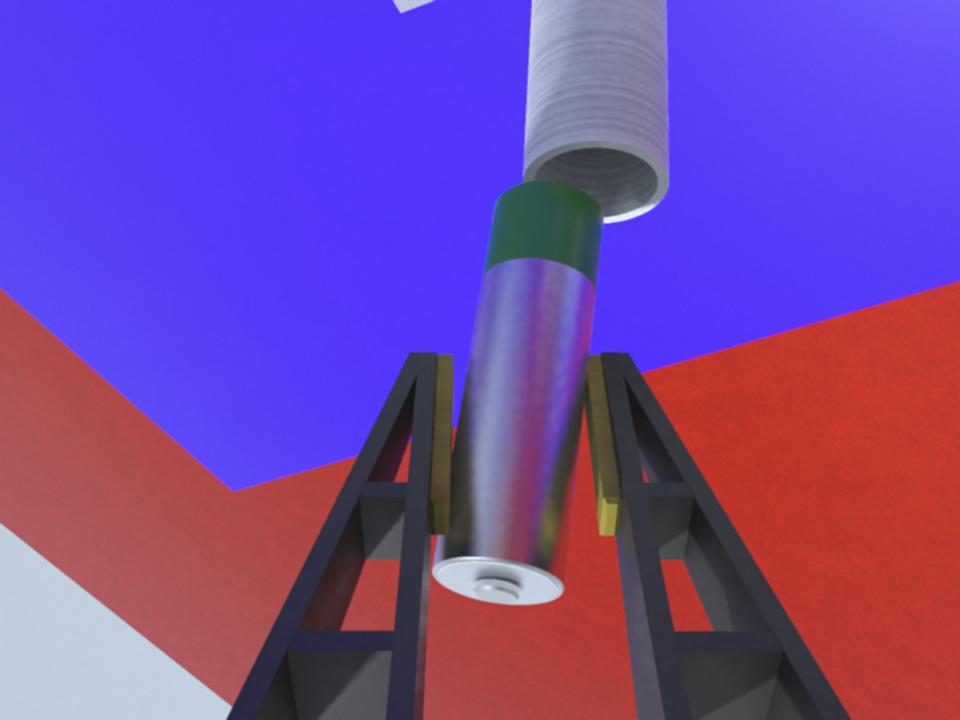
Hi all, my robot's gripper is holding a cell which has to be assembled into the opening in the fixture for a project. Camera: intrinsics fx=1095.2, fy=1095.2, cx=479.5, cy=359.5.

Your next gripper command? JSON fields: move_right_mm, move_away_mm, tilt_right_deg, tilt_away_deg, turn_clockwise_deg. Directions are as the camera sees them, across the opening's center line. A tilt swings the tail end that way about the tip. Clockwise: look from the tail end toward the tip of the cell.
{"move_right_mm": 5.8, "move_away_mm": -3.2, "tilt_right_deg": 4, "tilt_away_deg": 5, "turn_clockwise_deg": 0}
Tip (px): [549, 214]
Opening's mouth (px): [595, 184]
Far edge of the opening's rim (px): [593, 217]
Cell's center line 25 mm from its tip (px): [525, 381]
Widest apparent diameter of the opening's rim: 124 px
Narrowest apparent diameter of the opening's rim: 70 px
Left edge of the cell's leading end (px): [494, 209]
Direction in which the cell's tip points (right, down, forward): [0.14, -0.86, 0.49]
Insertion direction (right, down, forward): [0.06, -0.91, 0.42]
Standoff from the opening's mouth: 2.5 mm
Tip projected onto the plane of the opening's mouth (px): [549, 197]
